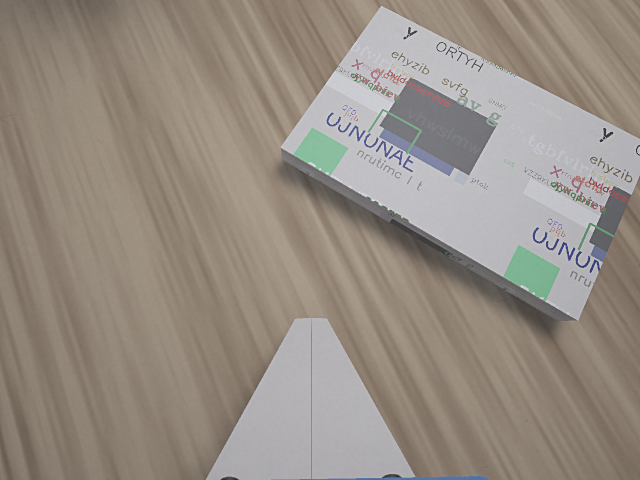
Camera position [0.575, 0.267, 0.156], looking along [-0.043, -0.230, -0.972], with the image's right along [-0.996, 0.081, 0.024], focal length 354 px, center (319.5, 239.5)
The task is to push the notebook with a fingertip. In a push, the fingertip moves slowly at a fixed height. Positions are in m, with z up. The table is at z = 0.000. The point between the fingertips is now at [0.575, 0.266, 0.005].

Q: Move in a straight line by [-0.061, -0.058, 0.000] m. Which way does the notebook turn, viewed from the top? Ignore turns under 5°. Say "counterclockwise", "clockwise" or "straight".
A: straight
